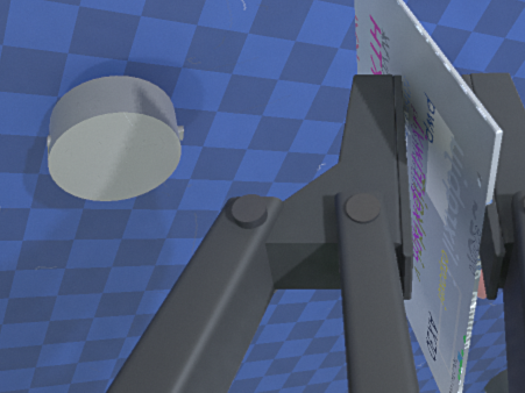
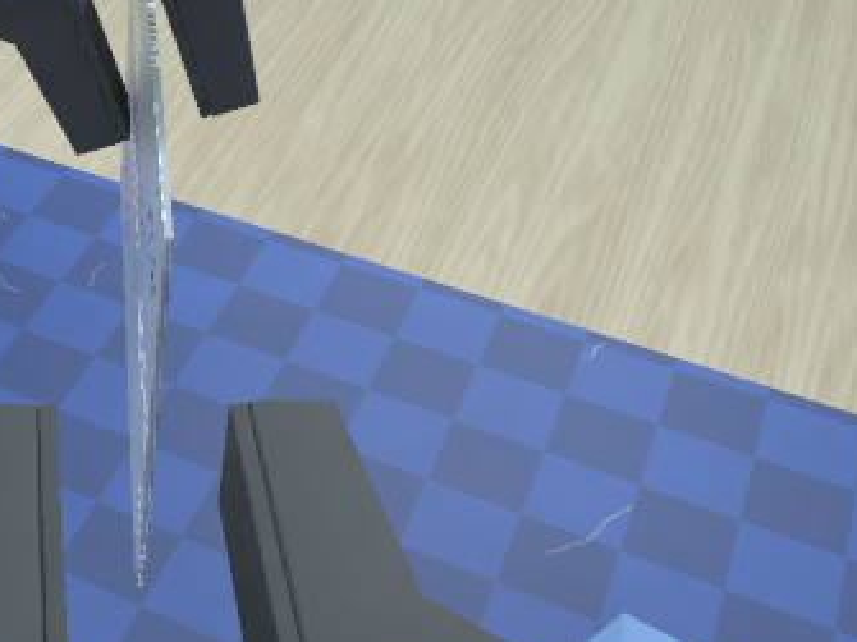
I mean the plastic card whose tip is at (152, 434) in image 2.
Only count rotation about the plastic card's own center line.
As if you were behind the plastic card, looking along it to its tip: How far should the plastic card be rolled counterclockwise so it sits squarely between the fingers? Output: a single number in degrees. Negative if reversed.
-20
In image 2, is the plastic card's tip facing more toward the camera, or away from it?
Toward
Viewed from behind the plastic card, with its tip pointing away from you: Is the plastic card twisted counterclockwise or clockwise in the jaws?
Counterclockwise
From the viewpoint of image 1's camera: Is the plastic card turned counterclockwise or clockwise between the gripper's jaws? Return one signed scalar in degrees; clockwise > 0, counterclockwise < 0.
-20
